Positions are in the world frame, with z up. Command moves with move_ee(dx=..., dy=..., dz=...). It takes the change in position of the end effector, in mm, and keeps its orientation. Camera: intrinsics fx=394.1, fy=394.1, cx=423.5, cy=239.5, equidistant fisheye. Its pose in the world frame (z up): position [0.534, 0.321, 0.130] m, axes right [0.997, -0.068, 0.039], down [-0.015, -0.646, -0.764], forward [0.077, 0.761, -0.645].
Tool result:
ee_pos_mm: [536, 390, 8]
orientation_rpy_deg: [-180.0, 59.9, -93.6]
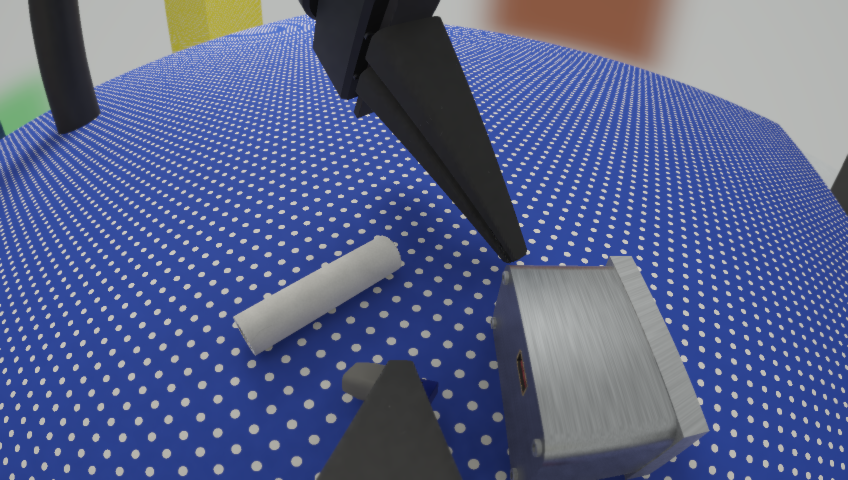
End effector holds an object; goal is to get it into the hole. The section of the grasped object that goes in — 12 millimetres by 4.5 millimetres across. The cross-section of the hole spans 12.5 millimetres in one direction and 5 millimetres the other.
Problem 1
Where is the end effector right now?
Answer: [536, 390, 8]
